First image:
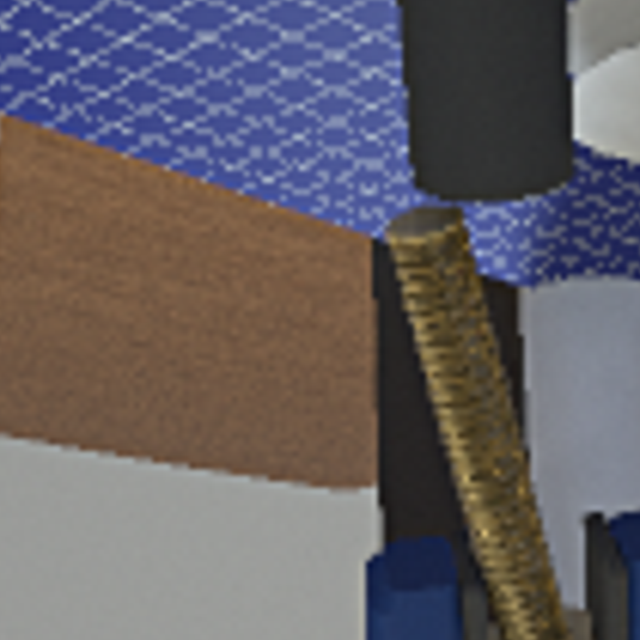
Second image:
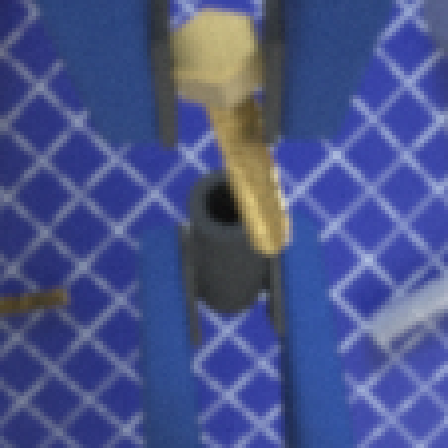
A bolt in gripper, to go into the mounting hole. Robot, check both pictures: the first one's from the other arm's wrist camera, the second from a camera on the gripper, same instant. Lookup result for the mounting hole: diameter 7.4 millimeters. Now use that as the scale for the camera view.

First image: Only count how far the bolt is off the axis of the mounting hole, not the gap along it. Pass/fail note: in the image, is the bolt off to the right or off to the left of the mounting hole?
Off to the left
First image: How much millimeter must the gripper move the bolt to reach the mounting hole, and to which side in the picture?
5.3 mm to the right
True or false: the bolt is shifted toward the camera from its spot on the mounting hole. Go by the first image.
True
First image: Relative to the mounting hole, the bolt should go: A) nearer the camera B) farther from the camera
B
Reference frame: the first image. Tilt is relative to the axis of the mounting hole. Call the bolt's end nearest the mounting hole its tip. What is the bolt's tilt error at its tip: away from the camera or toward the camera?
The tip is off by 4° toward the camera.
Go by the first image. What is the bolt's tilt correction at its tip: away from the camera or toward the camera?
The tip needs 4° away from the camera.
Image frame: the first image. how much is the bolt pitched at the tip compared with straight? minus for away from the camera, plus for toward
+4°
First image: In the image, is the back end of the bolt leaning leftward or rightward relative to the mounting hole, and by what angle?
Rightward, 10°
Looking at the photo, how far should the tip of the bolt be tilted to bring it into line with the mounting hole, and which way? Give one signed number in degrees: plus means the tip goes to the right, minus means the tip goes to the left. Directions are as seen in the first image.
10°
